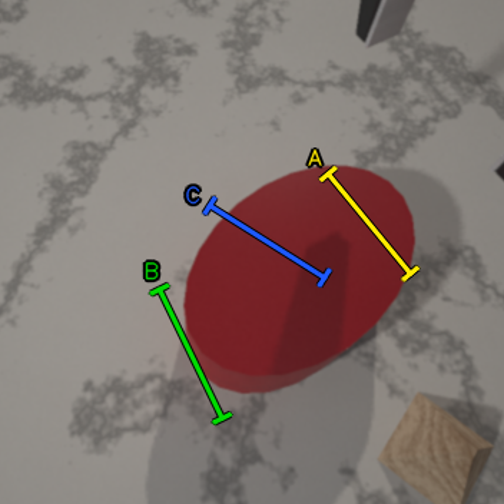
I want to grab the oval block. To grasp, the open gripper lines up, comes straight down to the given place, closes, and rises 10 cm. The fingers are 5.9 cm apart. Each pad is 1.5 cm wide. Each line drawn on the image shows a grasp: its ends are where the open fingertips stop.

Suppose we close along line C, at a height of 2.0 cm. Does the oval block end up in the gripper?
No
